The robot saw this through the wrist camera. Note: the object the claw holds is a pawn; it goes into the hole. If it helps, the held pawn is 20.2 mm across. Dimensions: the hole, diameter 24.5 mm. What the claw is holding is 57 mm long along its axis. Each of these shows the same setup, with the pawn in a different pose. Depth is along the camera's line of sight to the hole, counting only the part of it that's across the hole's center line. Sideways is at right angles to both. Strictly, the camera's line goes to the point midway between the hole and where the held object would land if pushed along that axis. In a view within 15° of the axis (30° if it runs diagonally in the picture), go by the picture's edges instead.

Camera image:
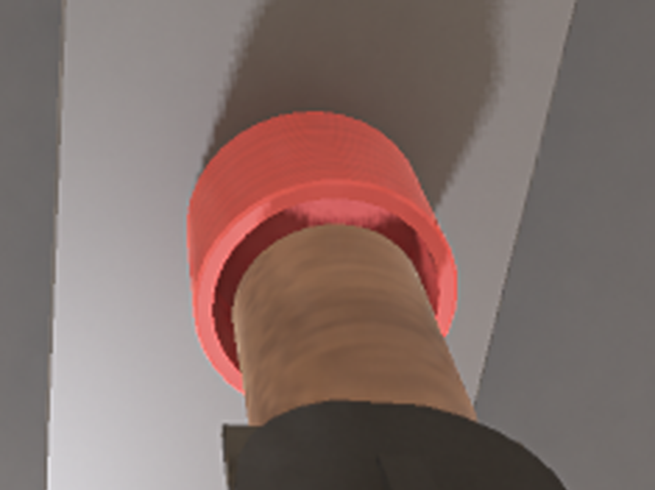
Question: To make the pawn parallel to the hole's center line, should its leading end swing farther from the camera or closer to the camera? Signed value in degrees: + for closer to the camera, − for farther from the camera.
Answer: 0
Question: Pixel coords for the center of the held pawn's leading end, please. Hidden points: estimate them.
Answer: (326,309)

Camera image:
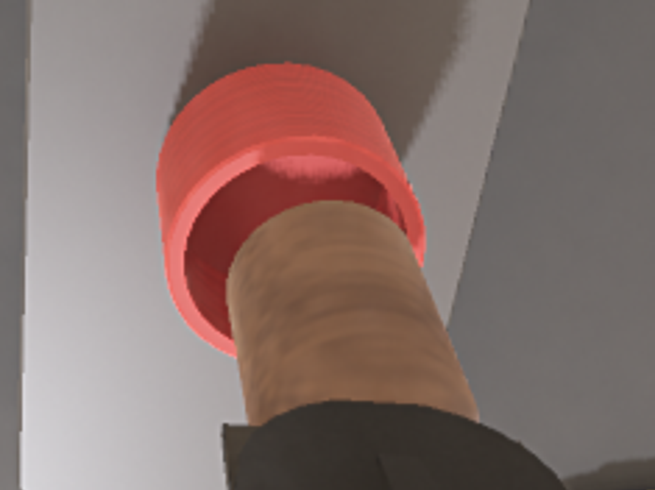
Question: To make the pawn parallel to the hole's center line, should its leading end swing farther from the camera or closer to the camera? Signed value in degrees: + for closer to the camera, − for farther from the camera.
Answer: 0
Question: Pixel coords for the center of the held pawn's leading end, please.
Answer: (321,284)

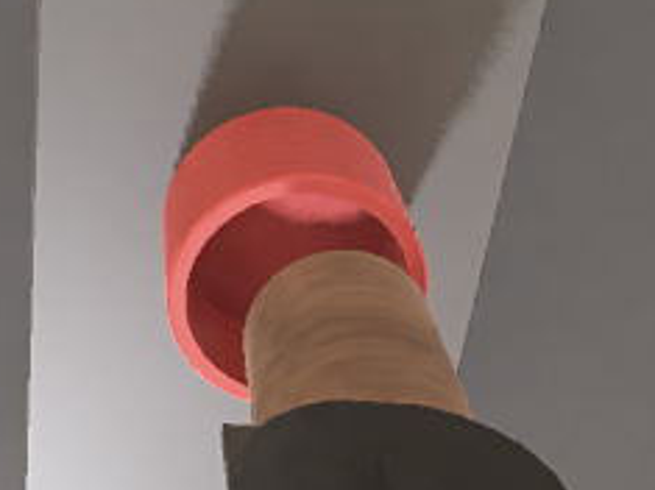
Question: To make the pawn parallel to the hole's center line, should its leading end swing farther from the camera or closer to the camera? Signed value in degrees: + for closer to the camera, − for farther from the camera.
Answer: 4
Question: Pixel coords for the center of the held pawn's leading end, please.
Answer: (337,335)

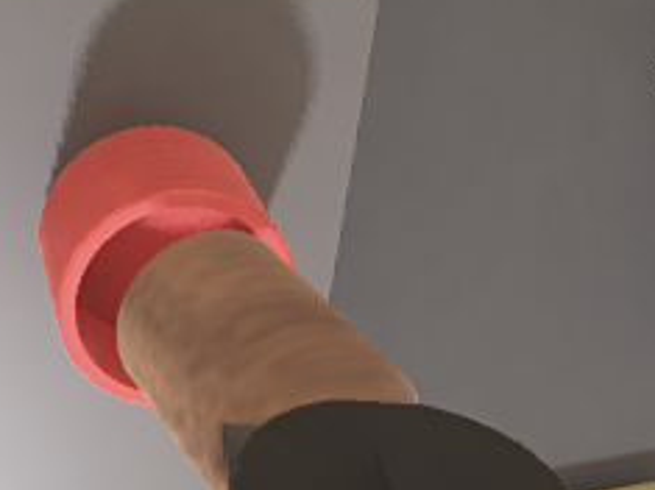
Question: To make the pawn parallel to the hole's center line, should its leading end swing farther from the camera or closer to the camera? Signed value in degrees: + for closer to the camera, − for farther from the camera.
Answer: -4
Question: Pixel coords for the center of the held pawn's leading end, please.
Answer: (204,316)

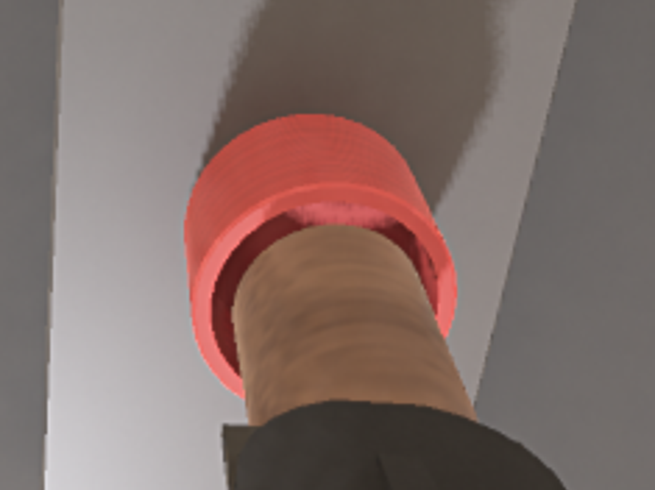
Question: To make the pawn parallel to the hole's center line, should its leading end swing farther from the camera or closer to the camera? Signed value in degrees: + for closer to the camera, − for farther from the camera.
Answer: 0
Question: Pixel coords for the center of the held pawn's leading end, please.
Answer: (326,309)

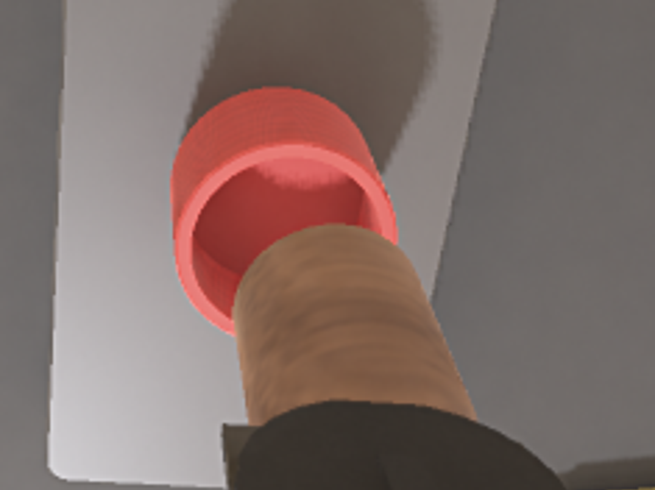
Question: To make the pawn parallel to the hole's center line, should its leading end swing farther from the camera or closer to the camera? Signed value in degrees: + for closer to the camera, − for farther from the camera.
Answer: 0
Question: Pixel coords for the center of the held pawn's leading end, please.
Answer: (326,309)

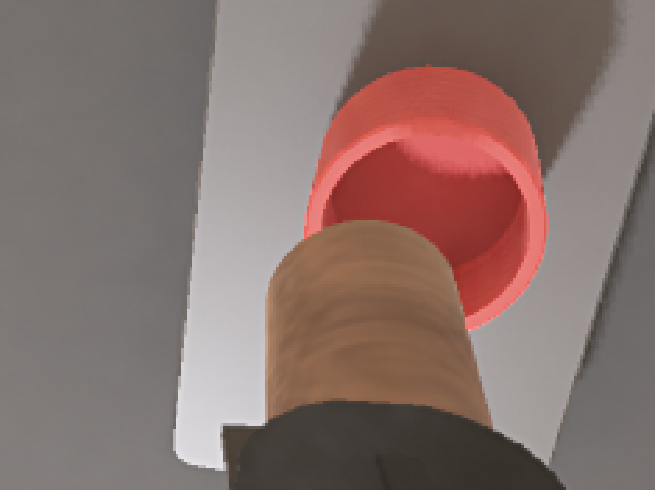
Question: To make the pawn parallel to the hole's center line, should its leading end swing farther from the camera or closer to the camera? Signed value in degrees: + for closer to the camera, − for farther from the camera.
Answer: -2
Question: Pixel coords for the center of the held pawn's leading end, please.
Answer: (360,304)
